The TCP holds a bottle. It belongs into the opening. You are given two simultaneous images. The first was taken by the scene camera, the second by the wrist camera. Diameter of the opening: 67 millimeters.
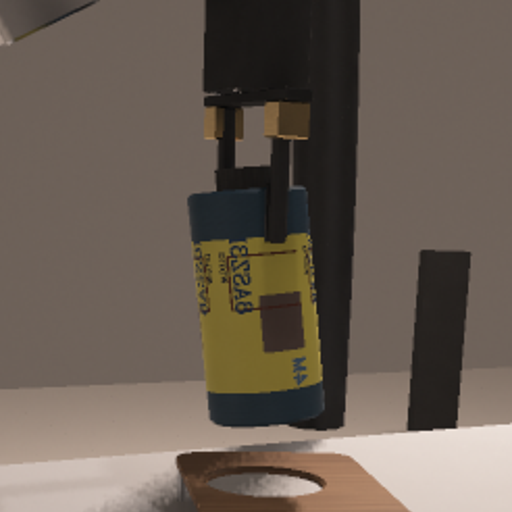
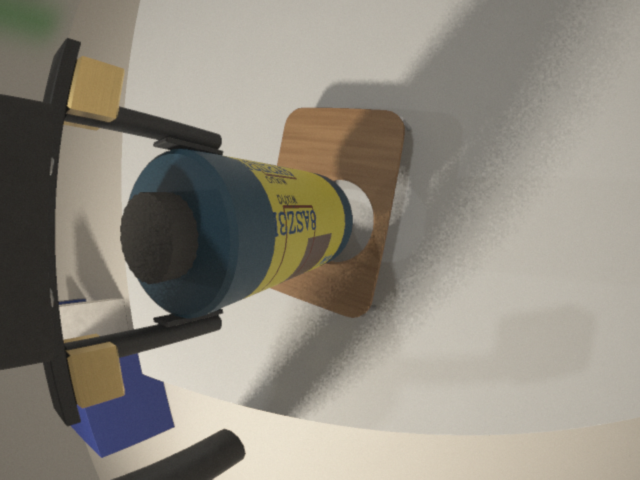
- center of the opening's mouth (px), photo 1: (265, 480)
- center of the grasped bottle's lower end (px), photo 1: (267, 416)
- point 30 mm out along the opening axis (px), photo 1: (267, 429)
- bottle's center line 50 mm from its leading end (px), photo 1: (259, 329)
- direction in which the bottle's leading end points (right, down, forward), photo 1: [0.08, 0.98, 0.18]
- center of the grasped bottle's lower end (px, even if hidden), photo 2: (309, 219)
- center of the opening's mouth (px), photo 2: (333, 220)
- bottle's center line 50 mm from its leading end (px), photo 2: (272, 223)
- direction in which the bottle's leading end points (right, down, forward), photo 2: [0.40, -0.08, 0.91]
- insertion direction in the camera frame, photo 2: [0.51, 0.00, 0.86]
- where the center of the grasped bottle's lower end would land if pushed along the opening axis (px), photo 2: (333, 221)
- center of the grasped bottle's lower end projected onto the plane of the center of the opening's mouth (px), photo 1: (264, 480)
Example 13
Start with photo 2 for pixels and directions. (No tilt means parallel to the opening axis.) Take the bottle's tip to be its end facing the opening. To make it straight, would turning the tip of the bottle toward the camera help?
Yes
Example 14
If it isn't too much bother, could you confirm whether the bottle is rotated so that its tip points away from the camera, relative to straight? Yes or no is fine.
Yes
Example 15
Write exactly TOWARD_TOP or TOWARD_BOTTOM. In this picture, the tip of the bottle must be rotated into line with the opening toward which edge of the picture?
TOWARD_BOTTOM
